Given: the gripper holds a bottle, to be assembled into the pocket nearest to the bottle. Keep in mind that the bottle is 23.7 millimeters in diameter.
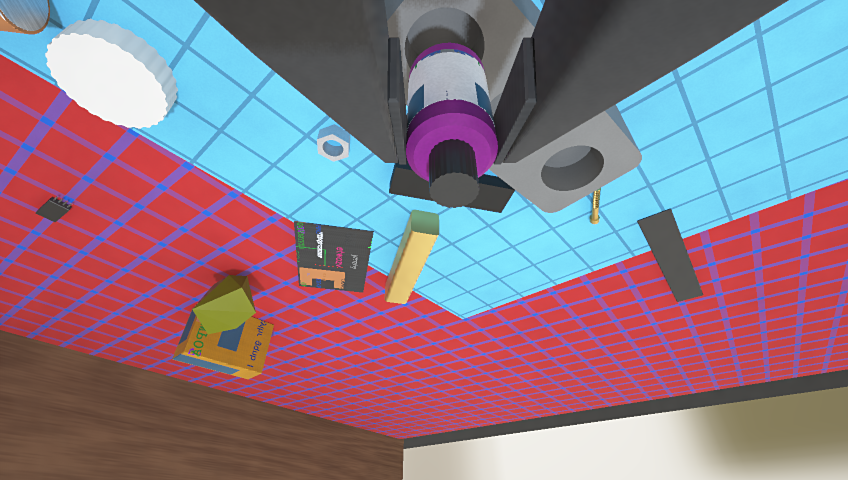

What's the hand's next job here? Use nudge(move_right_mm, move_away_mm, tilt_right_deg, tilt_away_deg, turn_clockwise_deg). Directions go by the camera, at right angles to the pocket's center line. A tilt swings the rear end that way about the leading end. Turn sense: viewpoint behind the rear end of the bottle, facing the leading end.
nudge(-0.1, 0.9, 0, 0, 0)
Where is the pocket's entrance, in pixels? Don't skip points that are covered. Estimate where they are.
(444, 50)
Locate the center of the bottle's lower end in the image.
(446, 77)
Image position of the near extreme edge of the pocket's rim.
(441, 7)
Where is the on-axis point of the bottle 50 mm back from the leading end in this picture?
(454, 190)
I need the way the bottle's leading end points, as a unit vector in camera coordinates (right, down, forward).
[0.00, -0.79, 0.61]
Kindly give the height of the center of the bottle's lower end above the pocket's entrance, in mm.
19 mm
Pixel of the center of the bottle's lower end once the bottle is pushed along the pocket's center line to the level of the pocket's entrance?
(444, 47)
